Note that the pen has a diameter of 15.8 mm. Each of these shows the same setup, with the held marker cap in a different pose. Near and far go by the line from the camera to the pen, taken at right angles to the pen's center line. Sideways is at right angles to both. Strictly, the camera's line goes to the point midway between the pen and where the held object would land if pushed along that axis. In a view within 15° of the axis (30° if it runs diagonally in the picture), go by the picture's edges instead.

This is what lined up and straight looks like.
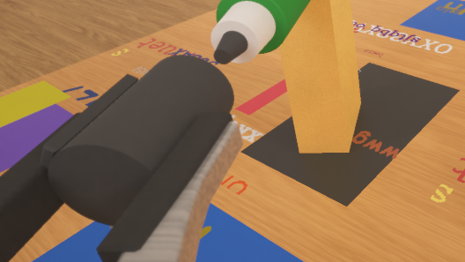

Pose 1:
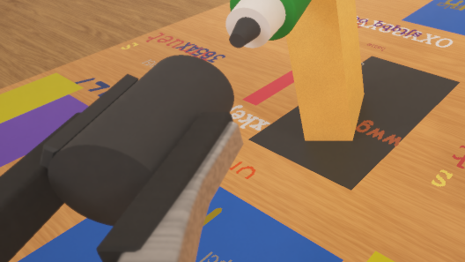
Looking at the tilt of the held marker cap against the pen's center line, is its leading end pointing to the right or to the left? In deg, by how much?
0°
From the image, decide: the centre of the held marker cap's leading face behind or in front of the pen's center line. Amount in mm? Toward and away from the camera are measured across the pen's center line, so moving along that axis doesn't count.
0 mm
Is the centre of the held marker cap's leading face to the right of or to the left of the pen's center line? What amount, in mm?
0 mm
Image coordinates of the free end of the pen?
[237, 41]

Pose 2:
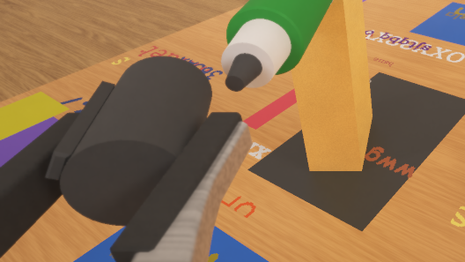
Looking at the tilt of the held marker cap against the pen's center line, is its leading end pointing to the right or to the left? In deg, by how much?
left, 12°
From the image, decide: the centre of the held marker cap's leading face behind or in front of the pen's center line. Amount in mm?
behind, 10 mm
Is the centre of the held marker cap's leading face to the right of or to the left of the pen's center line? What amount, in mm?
left, 11 mm
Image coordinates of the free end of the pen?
[234, 83]

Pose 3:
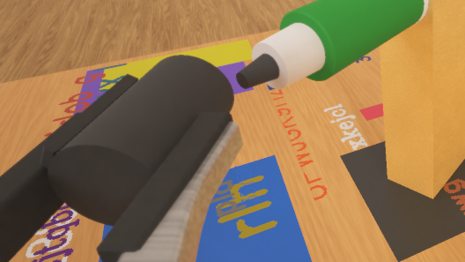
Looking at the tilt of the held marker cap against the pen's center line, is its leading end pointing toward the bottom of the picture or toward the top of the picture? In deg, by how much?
up, 16°
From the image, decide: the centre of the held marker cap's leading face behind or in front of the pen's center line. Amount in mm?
behind, 3 mm
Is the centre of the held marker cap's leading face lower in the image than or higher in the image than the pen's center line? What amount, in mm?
higher, 3 mm
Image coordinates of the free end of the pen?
[242, 80]

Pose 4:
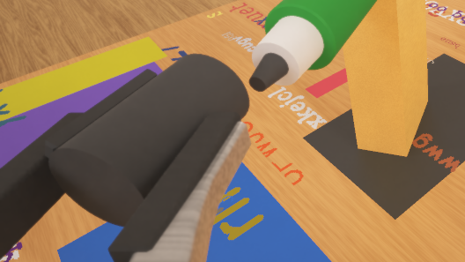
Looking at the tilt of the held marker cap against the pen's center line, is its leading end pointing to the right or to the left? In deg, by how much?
right, 1°
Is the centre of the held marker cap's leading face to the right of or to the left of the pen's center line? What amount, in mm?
left, 7 mm
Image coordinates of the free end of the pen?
[257, 84]
